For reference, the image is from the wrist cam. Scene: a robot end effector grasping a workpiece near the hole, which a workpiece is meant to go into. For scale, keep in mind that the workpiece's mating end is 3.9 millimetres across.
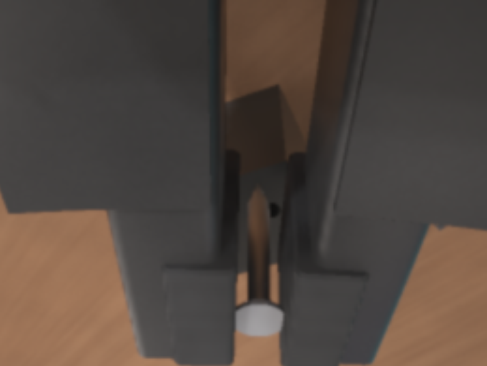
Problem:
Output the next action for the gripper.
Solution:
Tilt the workpiece's back end 2° toward the camera, pivoting on its tip. Shift the workpiece 2.1 mm right and 6.7 mm away from the camera. Then guide it straight in.
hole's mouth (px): (270, 210)
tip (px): (258, 185)
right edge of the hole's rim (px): (280, 210)
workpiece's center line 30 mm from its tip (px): (258, 309)
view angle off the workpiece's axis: 41°
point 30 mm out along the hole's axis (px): (274, 329)
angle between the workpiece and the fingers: 90°
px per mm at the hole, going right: 5.0
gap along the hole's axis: 0.2 mm
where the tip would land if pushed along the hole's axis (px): (258, 184)
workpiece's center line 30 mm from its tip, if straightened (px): (261, 305)
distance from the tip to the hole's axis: 7.0 mm
